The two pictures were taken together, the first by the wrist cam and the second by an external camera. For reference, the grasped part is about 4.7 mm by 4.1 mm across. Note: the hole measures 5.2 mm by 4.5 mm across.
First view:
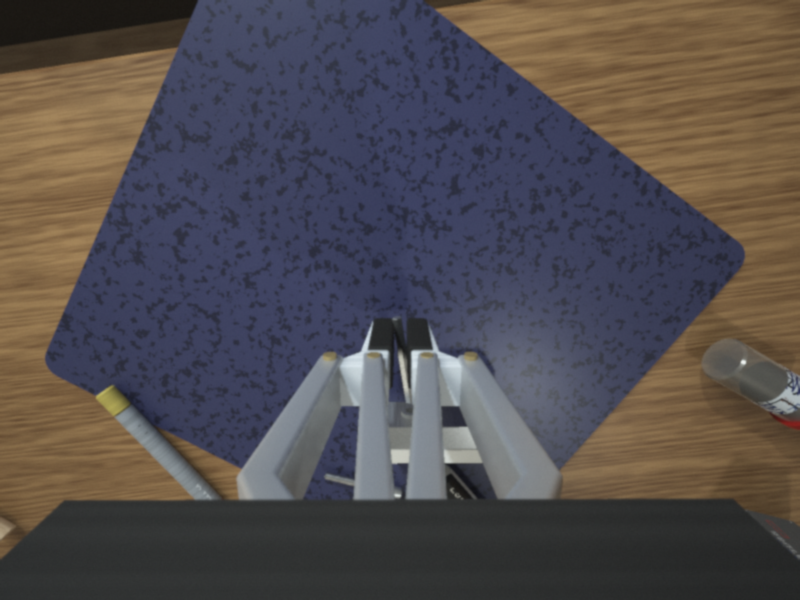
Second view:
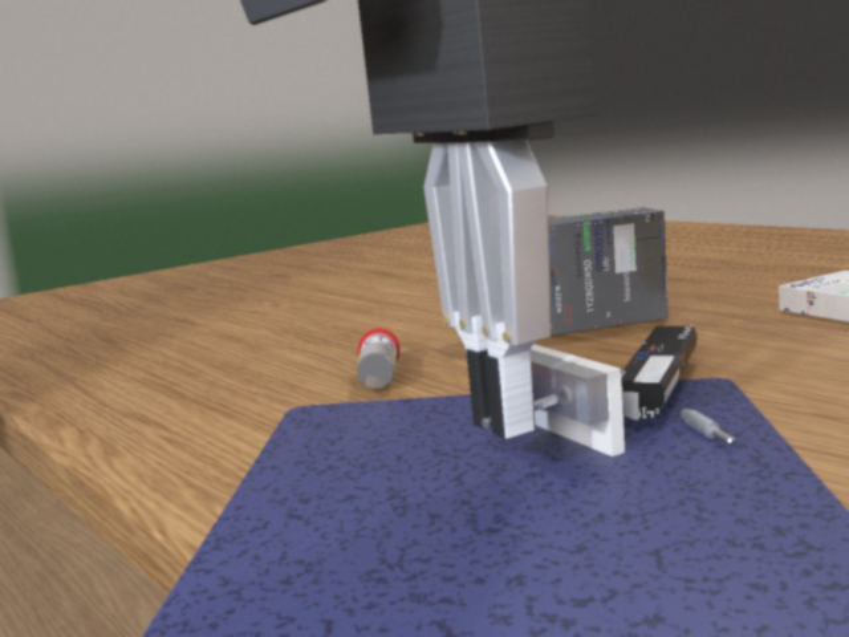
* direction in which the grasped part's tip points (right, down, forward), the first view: [0.15, 0.95, 0.28]
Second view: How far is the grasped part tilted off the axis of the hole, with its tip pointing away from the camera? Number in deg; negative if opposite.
8
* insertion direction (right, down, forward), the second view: [0.87, -0.18, 0.46]
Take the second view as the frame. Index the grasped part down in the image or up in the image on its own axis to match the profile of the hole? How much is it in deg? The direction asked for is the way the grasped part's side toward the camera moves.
Unclear from this view: somewhere between 15° up and 16° down. I'd look again from closer, or from another side.
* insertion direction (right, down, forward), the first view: [0.00, 0.96, 0.28]
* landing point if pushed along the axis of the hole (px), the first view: [410, 409]
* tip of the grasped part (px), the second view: [555, 399]
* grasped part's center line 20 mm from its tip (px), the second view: [522, 410]
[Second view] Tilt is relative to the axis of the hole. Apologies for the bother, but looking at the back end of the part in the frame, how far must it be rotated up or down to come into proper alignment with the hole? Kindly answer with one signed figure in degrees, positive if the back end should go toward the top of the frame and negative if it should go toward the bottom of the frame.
+3°
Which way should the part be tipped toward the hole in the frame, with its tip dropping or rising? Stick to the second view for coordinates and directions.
dropping
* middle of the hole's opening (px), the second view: [562, 395]
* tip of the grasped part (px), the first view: [410, 401]
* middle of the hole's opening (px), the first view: [410, 410]
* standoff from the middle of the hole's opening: 4.3 mm
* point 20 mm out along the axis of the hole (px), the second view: [526, 405]
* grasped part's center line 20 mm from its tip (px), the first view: [404, 362]
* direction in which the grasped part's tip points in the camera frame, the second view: [0.79, -0.20, 0.58]
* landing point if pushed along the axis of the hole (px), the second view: [562, 397]
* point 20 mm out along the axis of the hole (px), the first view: [410, 371]
